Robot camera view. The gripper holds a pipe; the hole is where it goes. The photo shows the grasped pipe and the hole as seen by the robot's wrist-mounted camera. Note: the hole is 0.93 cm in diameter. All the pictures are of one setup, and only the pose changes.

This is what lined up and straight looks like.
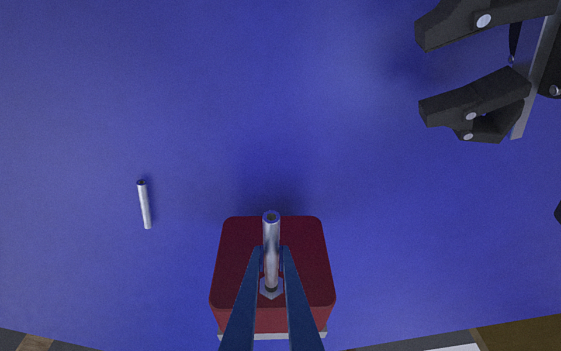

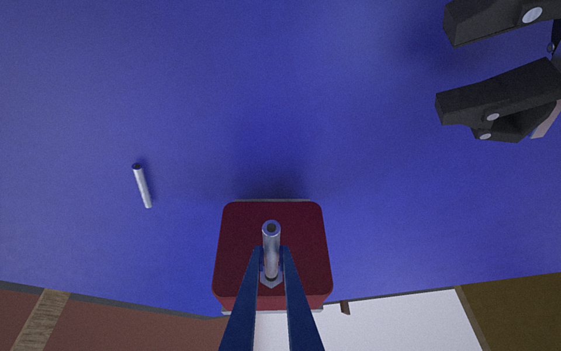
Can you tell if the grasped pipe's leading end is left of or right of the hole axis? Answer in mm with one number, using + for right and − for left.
0.0

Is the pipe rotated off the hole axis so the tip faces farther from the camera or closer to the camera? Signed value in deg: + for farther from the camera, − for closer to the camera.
0

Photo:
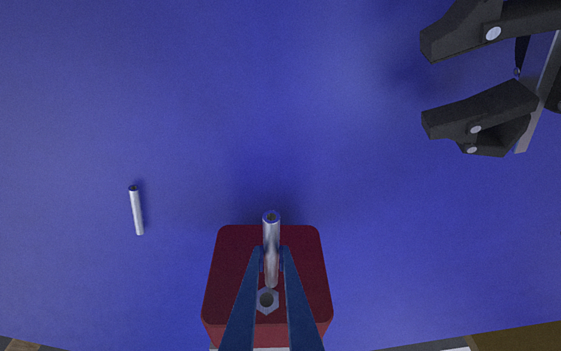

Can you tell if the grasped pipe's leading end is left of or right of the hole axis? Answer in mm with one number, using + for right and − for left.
2.7

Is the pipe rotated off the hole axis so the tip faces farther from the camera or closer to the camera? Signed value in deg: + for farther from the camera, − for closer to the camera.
0

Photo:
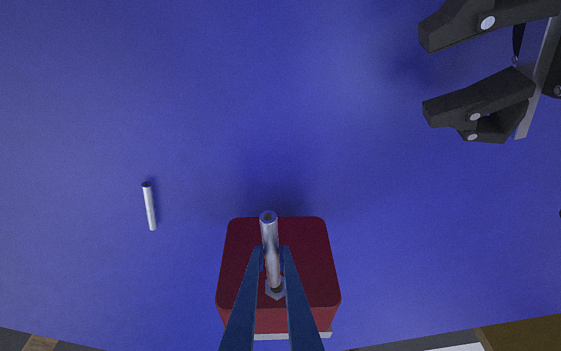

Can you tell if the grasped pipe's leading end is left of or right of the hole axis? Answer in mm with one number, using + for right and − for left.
-1.7

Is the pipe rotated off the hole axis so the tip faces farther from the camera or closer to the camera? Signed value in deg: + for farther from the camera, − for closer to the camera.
0

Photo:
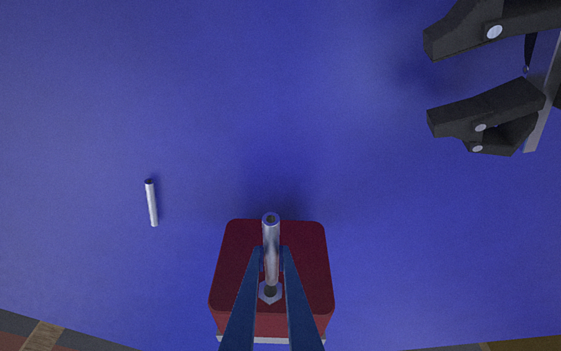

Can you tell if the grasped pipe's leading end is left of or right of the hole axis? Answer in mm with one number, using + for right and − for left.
1.0

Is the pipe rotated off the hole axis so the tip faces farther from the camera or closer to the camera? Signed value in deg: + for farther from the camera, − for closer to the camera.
2

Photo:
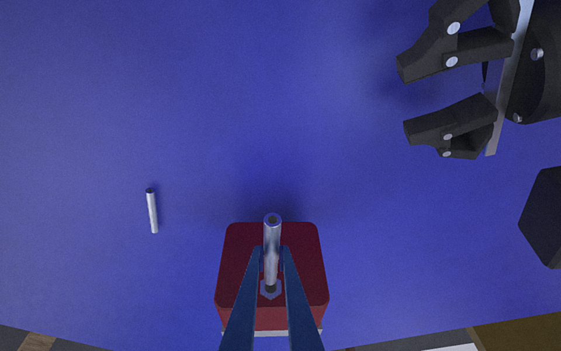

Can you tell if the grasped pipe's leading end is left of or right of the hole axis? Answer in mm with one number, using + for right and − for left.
-0.4

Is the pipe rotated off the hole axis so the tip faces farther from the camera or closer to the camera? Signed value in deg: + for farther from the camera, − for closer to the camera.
3

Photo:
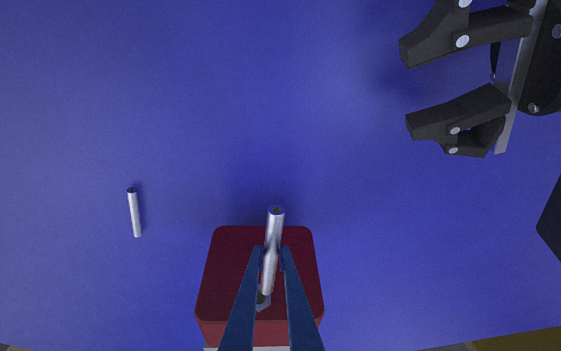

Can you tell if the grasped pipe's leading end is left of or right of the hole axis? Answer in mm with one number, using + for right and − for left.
4.9

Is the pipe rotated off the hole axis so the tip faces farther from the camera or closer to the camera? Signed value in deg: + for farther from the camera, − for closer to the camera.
-6

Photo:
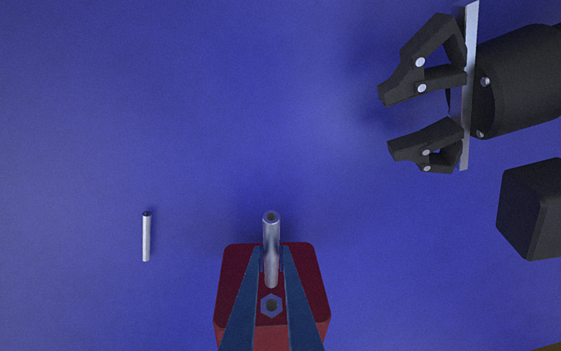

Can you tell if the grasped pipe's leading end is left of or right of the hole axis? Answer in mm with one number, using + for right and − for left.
-0.9

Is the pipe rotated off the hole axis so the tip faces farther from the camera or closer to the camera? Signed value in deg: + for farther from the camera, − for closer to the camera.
10
